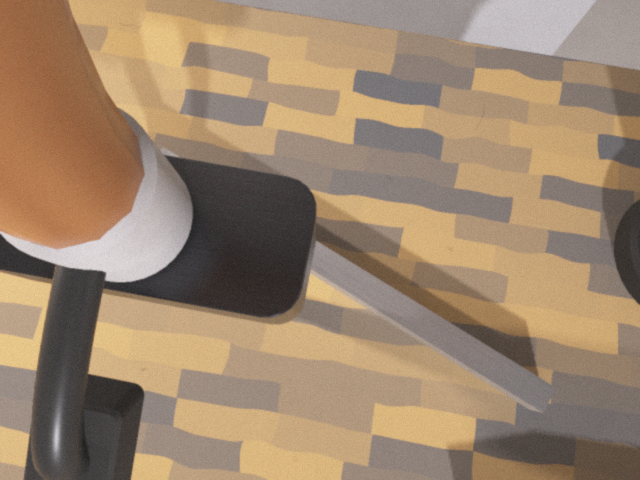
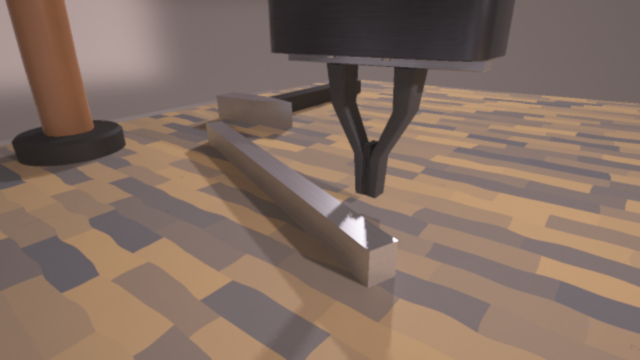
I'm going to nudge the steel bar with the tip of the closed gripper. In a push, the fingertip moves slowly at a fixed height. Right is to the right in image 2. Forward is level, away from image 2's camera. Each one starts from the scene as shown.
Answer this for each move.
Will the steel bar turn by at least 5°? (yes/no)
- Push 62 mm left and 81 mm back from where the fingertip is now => yes
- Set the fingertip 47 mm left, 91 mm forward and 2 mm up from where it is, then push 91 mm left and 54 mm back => yes
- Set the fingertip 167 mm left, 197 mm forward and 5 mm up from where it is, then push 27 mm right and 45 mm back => no
